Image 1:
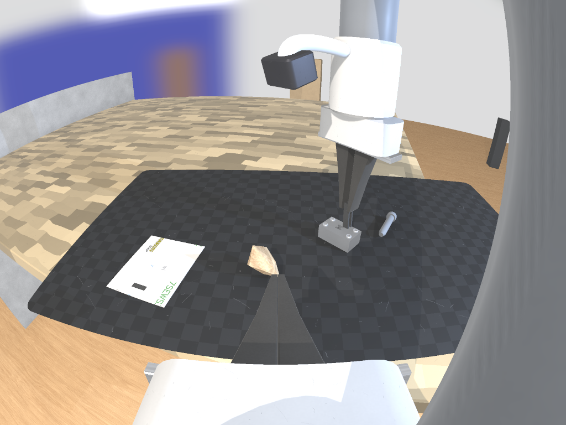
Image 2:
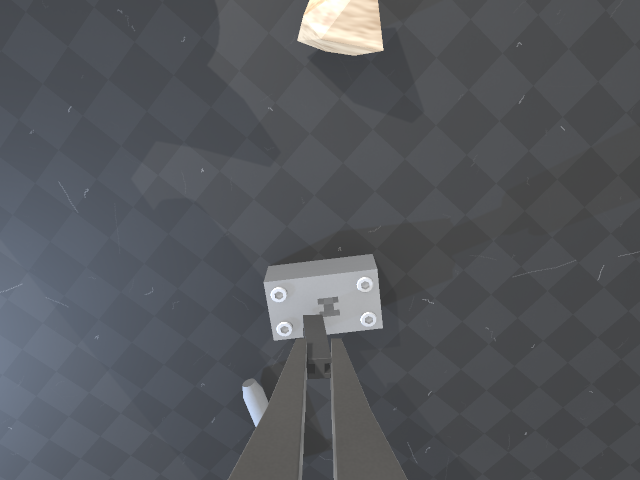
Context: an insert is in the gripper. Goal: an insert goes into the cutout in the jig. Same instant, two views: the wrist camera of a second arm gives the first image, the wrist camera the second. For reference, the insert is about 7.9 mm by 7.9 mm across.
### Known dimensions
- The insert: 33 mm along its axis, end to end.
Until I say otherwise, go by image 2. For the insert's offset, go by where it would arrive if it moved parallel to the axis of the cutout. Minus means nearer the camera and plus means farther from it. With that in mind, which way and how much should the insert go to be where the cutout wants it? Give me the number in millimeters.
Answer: -6.4 mm

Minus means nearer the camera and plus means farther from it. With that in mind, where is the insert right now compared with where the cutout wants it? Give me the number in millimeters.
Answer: +6.4 mm

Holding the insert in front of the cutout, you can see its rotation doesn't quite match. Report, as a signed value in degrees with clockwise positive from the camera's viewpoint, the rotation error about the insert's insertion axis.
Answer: +8 degrees

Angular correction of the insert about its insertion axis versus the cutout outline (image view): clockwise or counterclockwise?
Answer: counterclockwise

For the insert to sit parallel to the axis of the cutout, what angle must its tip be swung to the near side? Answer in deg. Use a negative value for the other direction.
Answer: 1

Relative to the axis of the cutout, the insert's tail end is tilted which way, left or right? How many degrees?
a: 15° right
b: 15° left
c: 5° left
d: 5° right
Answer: d

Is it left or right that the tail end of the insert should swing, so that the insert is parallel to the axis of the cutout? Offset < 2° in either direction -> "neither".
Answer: left

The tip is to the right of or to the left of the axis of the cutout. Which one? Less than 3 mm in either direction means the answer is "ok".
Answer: left

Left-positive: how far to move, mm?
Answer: -6.5 mm

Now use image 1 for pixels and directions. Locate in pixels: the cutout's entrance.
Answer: (339, 227)

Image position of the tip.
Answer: (347, 226)

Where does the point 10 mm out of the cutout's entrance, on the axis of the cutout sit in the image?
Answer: (340, 220)

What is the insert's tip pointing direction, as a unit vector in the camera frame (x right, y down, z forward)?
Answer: [0.05, 0.87, 0.49]

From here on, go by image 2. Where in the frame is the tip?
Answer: (312, 323)

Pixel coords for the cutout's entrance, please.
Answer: (328, 307)

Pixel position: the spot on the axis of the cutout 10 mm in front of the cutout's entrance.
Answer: (329, 318)

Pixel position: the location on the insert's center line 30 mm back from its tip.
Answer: (318, 364)

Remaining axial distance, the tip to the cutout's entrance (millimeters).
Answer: 1.8 mm

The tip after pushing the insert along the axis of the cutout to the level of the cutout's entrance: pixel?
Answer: (312, 321)

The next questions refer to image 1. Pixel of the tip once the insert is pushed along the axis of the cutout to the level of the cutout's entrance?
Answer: (346, 227)

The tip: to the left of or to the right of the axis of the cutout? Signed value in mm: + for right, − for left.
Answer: 9.1
